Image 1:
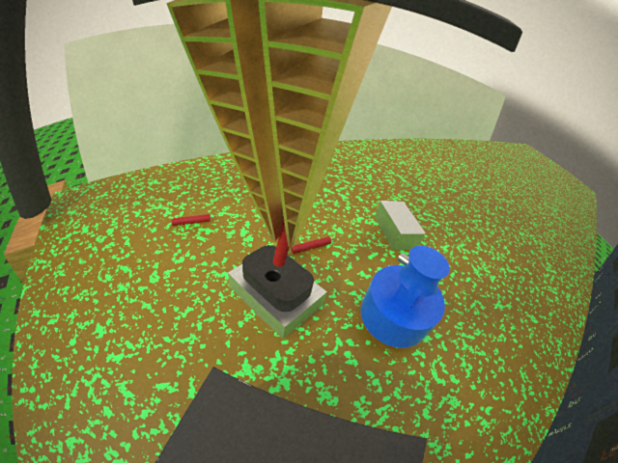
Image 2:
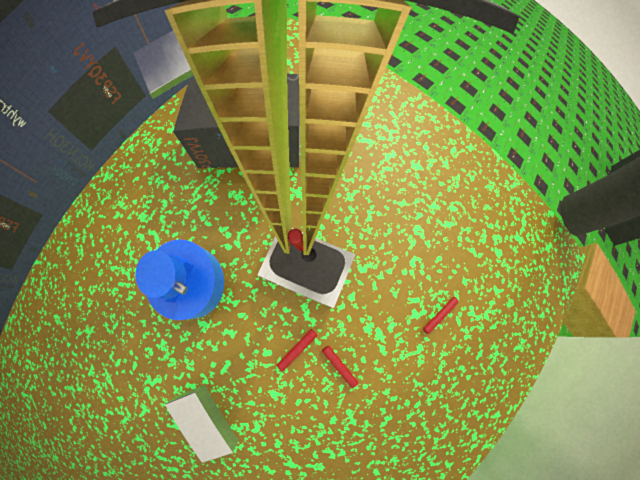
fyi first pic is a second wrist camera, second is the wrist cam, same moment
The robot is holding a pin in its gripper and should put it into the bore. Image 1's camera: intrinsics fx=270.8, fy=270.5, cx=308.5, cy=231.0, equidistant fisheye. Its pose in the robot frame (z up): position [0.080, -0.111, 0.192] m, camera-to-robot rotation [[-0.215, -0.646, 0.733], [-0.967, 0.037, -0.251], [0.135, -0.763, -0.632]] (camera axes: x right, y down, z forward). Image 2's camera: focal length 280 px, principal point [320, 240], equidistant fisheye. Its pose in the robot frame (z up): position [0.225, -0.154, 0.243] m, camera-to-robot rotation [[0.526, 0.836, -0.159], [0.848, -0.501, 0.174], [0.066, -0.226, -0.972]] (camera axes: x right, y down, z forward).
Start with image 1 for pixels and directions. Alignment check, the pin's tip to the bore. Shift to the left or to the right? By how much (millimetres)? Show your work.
Tip at [278, 263], bore at [272, 275]
Gap along the axis ≈ 17.1 mm
Pushed straight in, it lands at [277, 280]
Its miss has a component of 4.8 px to the right
Scale that way ≈ 1.48 px/mm
Offset = 4.8 / 1.48 = 3.2 mm
Final answer: 3.2 mm left
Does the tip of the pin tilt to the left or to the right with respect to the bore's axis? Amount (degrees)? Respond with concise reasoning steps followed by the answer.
Tip at [278, 263]
20 mm back along its center line: [285, 239]
If it were straight, that would be at [280, 239]
The difference has a component of 4.2 px to the right
At about 1.73 px/mm, that's 4.2 / 1.73 = 2.4 mm
Its rear end leans asin(2.4 / 20) = 7° that way, so its tip points to the left
Final answer: 7° left
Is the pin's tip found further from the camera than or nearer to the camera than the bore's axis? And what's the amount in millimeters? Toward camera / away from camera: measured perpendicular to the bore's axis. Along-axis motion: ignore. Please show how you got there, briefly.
Tip at [278, 263], bore at [272, 275]
Gap along the axis ≈ 17.1 mm
Pushed straight in, it lands at [277, 280]
Its miss has a component of 4.8 px nearer to the camera
Scale that way ≈ 1.13 px/mm
Offset = 4.8 / 1.13 = 4.2 mm
Final answer: 4.2 mm nearer
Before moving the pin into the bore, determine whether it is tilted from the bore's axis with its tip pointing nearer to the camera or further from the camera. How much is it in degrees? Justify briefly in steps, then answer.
If it were straight, the pin would be seen about 43° from end-on
It's seen about 47° from end-on
Its rear end leans 47 - 43 = 4° further from the camera, so its tip points nearer to the camera
Final answer: 4° nearer
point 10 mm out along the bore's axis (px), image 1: [273, 265]
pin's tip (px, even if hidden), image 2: [302, 245]
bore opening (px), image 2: [308, 254]
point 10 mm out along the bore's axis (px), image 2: [309, 251]
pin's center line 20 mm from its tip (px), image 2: [299, 240]
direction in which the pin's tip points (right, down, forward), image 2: [0.03, 0.14, 0.99]
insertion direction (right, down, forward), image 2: [-0.07, 0.23, 0.97]
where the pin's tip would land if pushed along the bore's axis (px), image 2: [302, 250]
